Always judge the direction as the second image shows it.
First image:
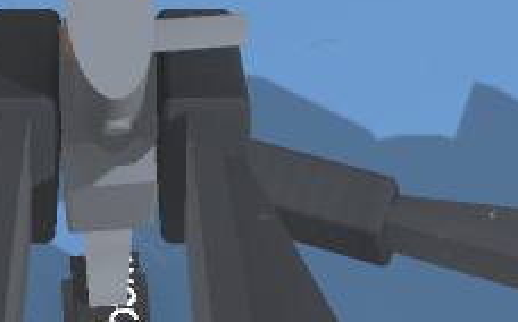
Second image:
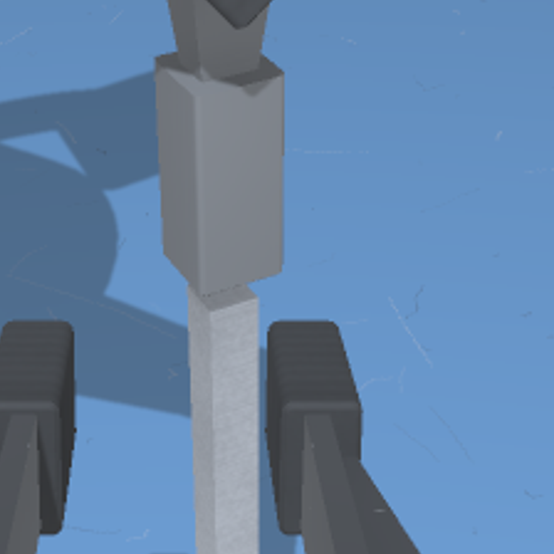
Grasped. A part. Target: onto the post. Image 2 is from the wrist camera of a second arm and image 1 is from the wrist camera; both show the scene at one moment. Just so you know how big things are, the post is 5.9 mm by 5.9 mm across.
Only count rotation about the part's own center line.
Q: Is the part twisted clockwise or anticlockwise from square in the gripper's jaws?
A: anticlockwise
